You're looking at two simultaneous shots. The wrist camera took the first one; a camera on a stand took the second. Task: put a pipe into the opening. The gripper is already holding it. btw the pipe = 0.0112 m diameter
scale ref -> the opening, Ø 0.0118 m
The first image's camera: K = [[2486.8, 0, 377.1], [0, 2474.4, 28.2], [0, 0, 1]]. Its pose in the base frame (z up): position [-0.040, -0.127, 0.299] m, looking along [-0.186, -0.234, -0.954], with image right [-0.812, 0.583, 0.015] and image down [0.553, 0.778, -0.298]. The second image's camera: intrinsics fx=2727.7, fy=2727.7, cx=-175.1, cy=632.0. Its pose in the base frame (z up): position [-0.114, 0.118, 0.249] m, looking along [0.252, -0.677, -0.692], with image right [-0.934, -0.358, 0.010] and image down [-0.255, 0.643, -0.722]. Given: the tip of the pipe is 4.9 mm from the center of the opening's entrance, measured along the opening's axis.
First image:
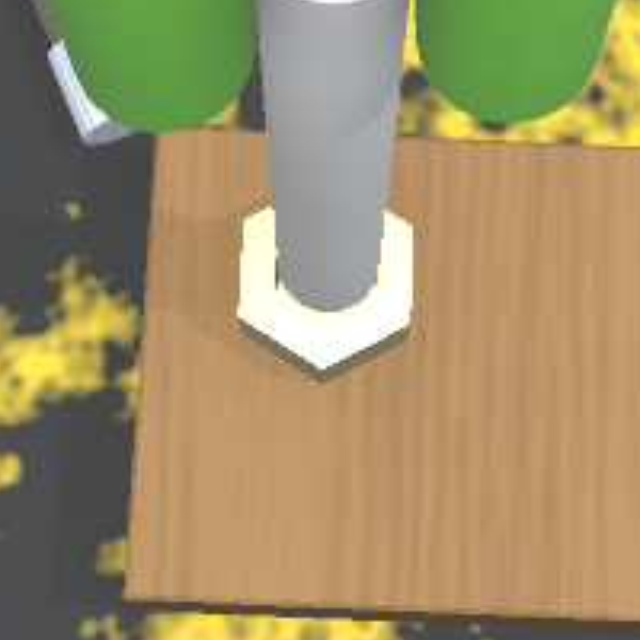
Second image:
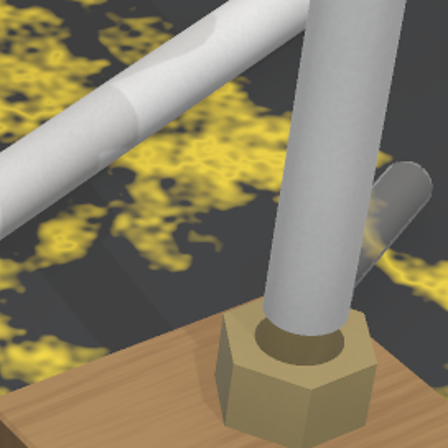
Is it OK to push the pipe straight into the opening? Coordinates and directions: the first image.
Yes. It's lined up and straight, so guide it straight in.
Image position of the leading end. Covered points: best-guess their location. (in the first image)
[328, 262]
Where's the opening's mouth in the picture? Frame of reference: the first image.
[326, 271]
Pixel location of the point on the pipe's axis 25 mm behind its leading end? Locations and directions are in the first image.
[329, 210]
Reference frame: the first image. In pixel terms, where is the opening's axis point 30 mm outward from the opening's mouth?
[325, 210]
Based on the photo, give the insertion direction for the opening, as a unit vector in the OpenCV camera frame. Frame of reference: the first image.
[-0.02, 0.30, 0.95]
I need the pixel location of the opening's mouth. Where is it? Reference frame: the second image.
[299, 338]
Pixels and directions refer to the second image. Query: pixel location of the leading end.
[305, 309]
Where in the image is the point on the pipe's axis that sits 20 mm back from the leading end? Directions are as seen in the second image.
[327, 182]
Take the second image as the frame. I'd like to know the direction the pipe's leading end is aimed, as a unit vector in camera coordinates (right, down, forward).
[-0.01, 0.72, 0.70]
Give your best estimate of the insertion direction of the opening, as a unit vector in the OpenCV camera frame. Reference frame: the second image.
[-0.01, 0.72, 0.69]
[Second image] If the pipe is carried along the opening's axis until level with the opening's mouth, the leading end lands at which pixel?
[300, 339]
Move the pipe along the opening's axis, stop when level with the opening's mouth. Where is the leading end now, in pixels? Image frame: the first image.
[328, 271]
